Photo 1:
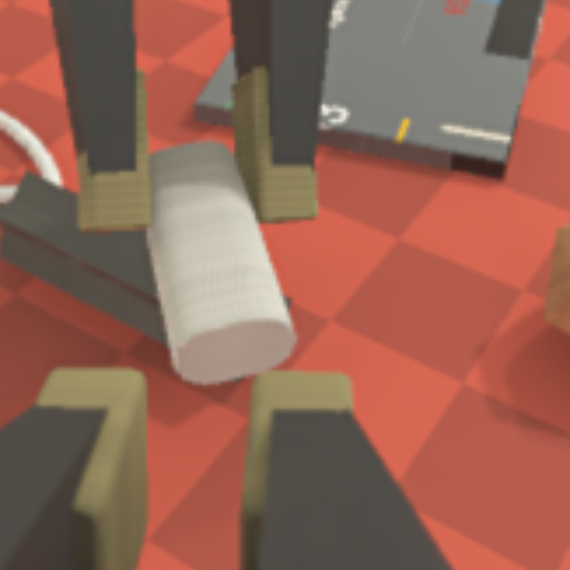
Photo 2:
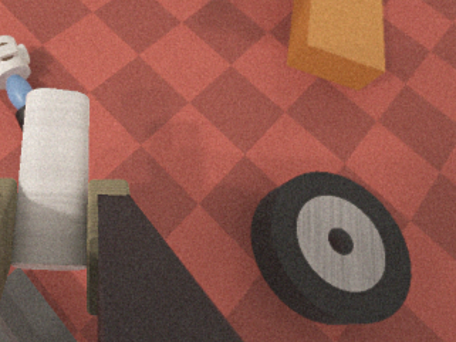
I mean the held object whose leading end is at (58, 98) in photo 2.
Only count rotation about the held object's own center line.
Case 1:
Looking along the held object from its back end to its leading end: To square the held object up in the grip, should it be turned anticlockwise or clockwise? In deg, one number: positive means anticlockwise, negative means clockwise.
11.9
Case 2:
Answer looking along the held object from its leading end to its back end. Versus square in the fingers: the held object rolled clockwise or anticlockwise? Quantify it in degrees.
11.9 deg anticlockwise
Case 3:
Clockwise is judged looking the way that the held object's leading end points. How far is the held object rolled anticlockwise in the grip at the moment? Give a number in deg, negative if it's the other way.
-11.9
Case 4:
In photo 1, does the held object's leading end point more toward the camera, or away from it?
toward
